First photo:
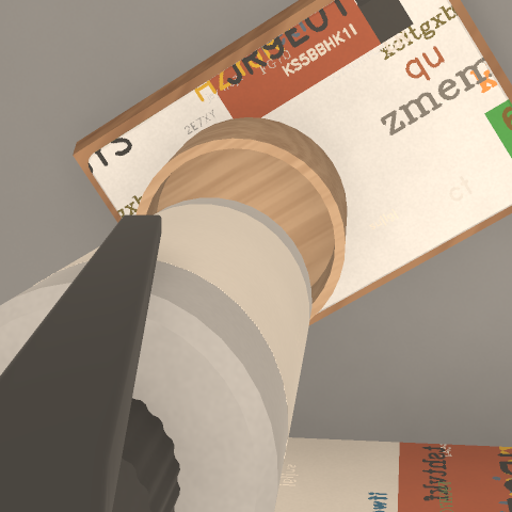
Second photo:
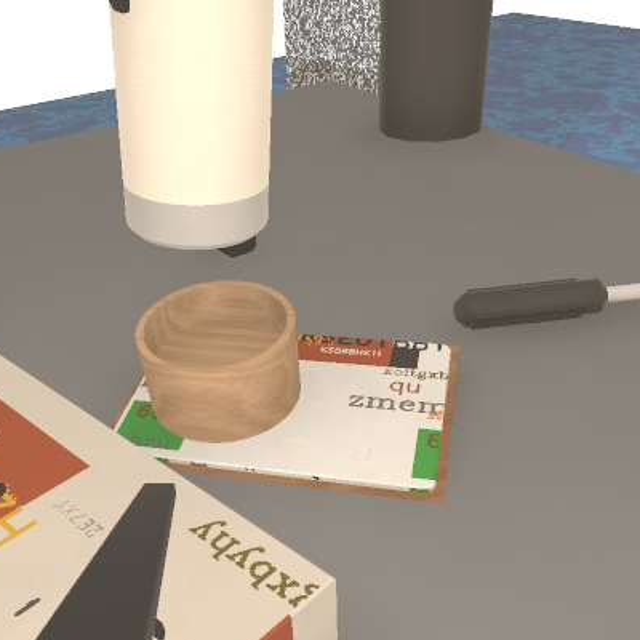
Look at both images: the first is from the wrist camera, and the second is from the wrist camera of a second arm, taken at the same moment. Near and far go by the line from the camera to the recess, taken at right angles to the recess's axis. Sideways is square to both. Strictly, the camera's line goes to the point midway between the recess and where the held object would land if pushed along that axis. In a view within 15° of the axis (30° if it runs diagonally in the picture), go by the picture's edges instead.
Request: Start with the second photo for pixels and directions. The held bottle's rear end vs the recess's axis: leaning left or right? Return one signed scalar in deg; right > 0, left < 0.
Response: 8
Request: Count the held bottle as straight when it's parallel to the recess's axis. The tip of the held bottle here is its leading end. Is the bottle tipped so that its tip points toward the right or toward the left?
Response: Its tip points toward the left.
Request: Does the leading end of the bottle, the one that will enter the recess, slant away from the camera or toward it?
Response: toward
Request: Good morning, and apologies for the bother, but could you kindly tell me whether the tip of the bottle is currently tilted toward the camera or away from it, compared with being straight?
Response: Toward
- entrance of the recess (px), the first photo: (238, 243)
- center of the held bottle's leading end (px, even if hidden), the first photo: (212, 296)
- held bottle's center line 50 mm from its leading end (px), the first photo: (160, 369)
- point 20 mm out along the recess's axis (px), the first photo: (225, 271)
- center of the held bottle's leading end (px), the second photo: (197, 224)
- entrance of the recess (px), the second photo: (215, 323)
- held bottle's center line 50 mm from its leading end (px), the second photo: (192, 34)
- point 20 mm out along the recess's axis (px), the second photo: (205, 268)
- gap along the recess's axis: 34.6 mm
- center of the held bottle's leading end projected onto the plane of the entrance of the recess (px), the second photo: (213, 322)
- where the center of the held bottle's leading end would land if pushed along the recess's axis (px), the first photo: (235, 242)
